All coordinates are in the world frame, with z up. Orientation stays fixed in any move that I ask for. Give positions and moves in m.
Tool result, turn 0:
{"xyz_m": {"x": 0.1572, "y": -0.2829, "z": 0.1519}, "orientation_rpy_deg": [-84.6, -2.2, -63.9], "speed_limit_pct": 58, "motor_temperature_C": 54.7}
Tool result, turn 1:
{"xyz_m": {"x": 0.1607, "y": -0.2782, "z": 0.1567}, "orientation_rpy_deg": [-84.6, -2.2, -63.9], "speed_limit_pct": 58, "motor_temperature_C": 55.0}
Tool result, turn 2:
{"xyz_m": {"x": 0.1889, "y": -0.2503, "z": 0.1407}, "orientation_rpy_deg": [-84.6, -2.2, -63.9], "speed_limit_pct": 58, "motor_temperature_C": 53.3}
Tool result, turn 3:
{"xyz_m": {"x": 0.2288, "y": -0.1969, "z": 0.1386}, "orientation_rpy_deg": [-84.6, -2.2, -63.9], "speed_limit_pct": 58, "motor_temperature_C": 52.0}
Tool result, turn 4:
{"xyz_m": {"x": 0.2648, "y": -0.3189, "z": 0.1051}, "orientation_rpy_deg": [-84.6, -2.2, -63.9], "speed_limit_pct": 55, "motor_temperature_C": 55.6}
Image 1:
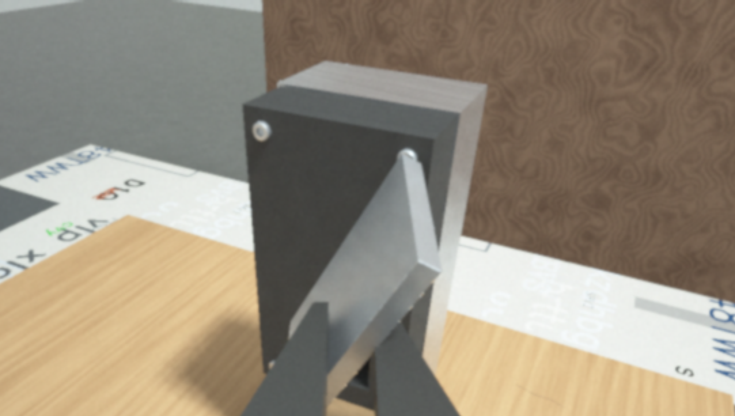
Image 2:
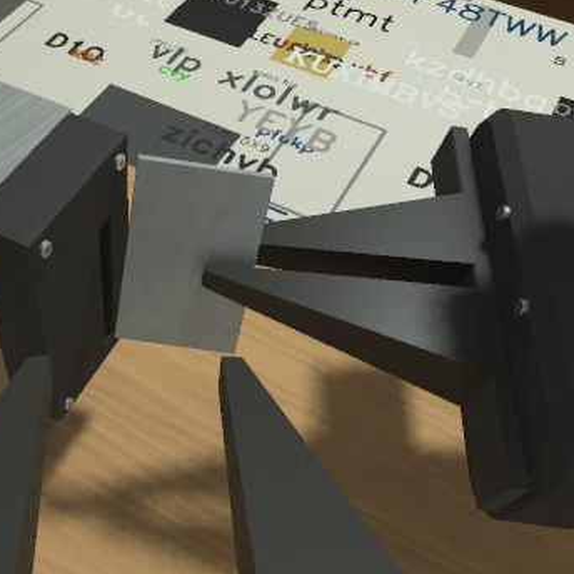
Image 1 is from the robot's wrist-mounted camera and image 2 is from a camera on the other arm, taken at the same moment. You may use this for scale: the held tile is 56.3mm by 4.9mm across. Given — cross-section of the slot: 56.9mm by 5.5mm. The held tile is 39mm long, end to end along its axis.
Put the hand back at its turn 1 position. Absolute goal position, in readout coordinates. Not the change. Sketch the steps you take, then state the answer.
Now at {"x": 0.2648, "y": -0.3189, "z": 0.1051}
Move by {"x": -0.1041, "y": 0.0407, "z": 0.0516}
x: 0.2648 - 0.1041 = 0.1607
y: -0.3189 + 0.0407 = -0.2782
z: 0.1051 + 0.0516 = 0.1567
So: {"x": 0.1607, "y": -0.2782, "z": 0.1567}

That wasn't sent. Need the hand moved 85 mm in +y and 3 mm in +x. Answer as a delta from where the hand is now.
{"x": 0.0030, "y": 0.0850, "z": 0.0000}
